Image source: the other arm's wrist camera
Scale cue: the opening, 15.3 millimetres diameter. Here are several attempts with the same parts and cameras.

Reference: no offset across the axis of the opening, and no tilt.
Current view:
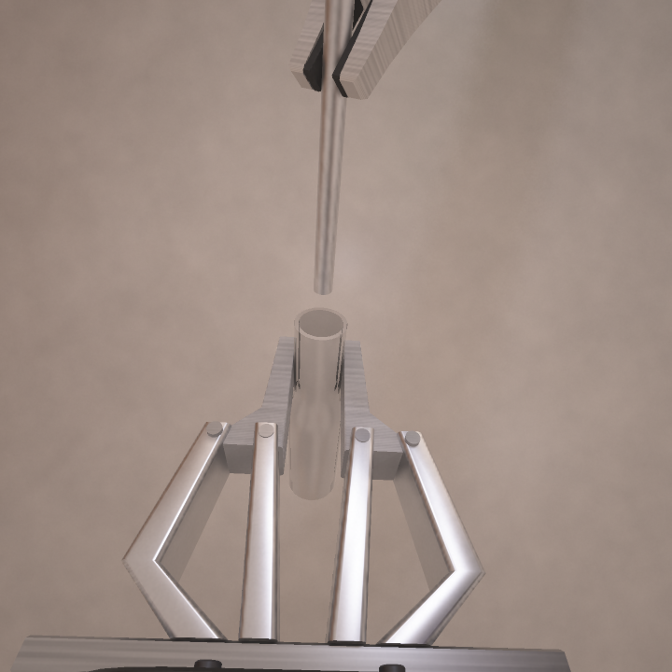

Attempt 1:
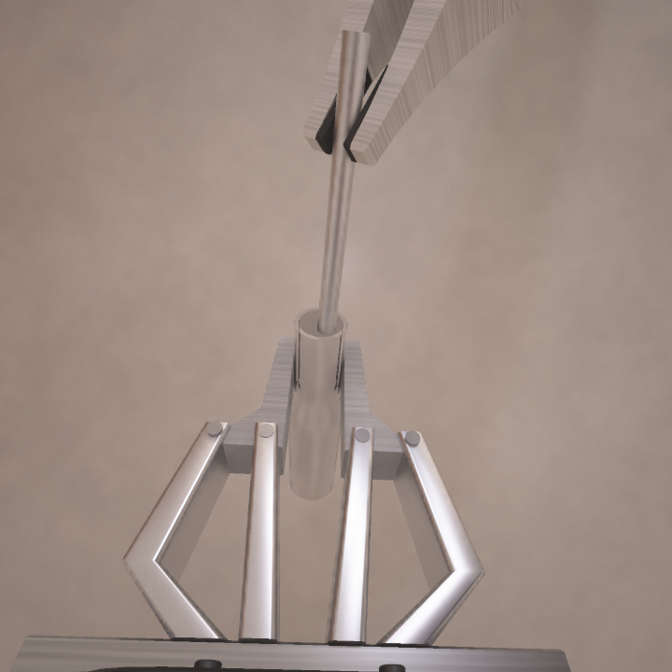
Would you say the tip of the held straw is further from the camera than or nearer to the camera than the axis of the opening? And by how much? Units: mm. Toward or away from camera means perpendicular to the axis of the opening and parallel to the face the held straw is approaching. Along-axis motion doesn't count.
Nearer, 3.9 mm
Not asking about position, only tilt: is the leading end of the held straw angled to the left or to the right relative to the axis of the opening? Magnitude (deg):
Left, 1°
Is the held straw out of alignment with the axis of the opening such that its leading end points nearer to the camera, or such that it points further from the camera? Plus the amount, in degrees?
Nearer, 2°
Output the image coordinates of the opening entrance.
[321, 322]
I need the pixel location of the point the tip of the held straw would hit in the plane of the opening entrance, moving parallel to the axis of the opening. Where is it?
[326, 330]

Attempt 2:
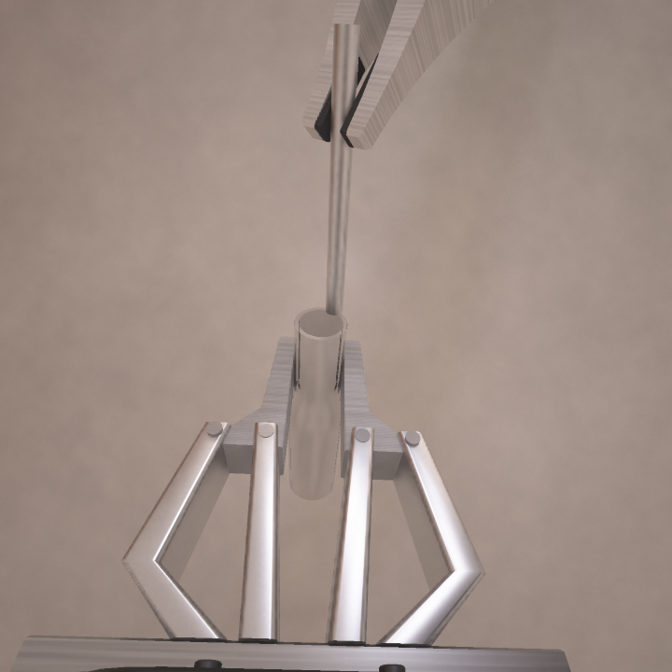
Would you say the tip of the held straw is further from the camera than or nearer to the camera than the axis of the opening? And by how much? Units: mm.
Further, 6.3 mm
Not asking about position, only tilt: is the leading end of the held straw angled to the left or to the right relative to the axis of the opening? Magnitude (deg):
Right, 2°
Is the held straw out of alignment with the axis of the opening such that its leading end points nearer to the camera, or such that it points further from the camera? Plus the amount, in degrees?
Nearer, 1°
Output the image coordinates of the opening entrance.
[321, 322]
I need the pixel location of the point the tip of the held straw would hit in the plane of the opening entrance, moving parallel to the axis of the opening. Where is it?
[334, 313]

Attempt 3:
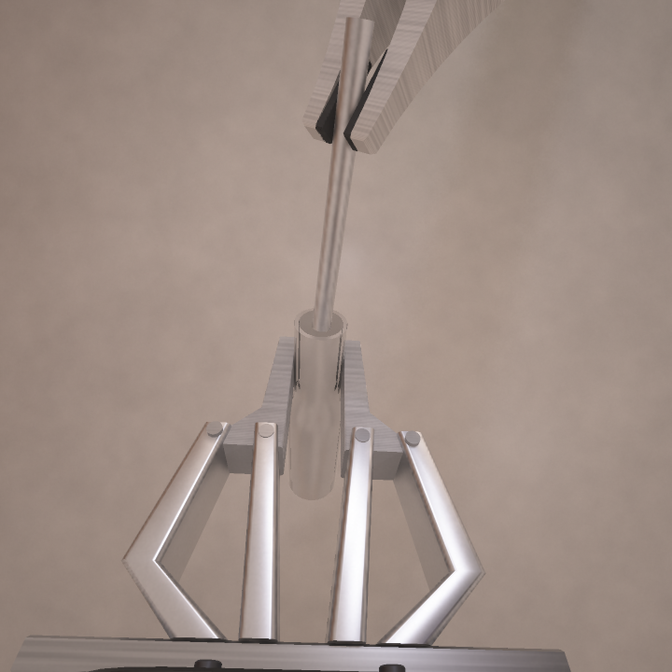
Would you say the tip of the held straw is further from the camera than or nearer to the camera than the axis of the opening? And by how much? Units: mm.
Nearer, 5.3 mm
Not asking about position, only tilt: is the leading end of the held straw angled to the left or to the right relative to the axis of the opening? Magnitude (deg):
Left, 3°
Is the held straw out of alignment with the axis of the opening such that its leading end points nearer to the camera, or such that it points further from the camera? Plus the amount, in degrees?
Nearer, 4°
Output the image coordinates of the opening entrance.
[321, 322]
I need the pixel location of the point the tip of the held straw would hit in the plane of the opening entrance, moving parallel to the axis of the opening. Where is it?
[321, 332]

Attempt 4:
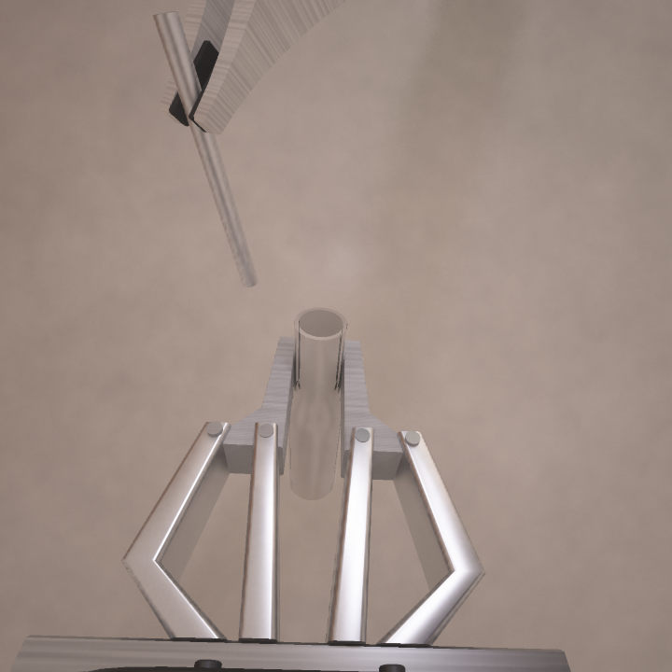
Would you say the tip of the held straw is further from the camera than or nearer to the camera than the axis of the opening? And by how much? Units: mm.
Further, 23.5 mm
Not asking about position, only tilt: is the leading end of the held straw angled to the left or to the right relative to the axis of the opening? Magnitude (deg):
Right, 11°
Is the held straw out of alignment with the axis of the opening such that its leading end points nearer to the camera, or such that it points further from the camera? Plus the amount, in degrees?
Further, 2°
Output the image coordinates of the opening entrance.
[321, 322]
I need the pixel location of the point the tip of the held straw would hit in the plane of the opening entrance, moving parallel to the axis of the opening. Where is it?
[250, 285]

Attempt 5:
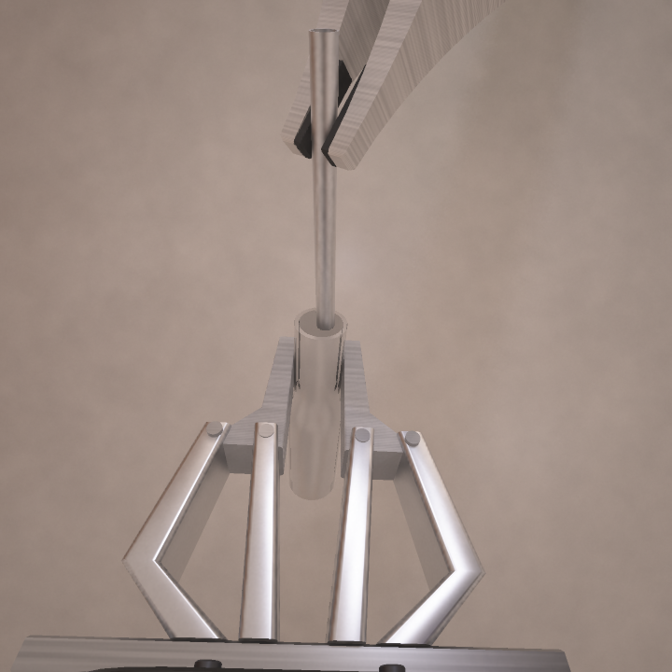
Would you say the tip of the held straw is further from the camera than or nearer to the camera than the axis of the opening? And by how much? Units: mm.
Nearer, 1.2 mm
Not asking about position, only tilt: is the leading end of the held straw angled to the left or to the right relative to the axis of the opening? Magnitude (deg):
Right, 3°
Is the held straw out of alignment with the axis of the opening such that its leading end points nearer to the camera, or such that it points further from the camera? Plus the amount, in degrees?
Further, 4°
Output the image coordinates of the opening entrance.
[321, 322]
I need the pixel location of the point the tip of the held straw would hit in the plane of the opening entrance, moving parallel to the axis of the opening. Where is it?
[325, 325]

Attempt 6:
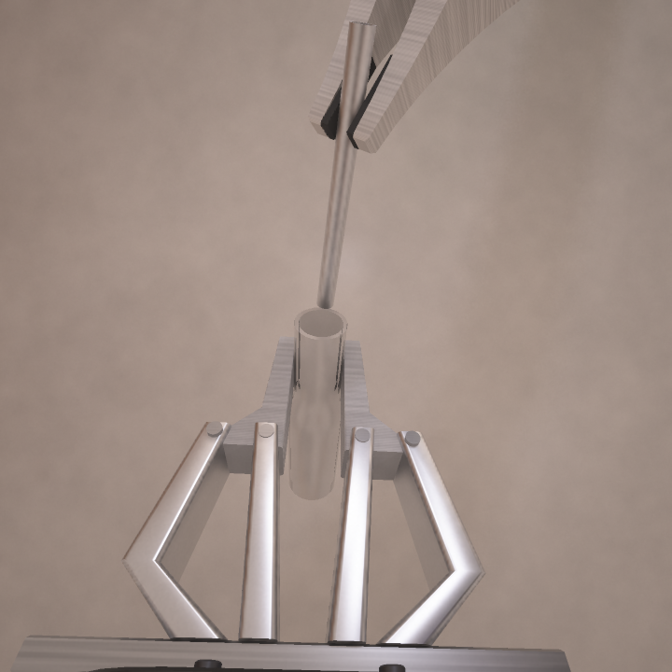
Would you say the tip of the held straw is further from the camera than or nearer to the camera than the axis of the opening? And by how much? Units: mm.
Further, 9.3 mm
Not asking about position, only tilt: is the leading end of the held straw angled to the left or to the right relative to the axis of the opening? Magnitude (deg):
Left, 3°
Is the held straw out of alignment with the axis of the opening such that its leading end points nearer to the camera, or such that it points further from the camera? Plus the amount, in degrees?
Further, 3°
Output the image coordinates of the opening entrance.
[321, 322]
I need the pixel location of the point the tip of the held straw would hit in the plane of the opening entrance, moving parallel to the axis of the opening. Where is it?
[324, 307]

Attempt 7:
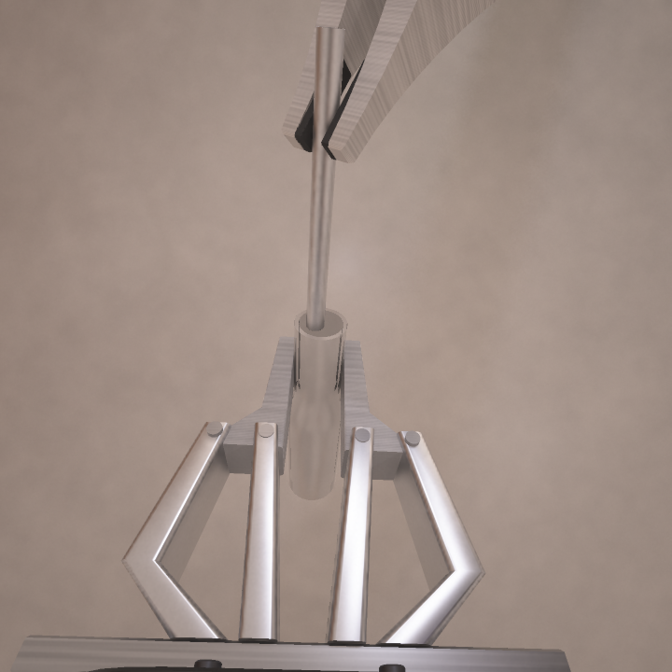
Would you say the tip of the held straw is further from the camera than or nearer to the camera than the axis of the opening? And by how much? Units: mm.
Nearer, 2.2 mm
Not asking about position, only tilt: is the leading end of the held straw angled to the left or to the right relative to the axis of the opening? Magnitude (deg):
0°
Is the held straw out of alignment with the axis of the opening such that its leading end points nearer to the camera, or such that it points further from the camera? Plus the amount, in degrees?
0°
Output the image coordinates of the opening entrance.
[321, 322]
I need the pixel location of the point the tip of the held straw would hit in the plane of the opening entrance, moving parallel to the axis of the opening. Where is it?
[315, 326]
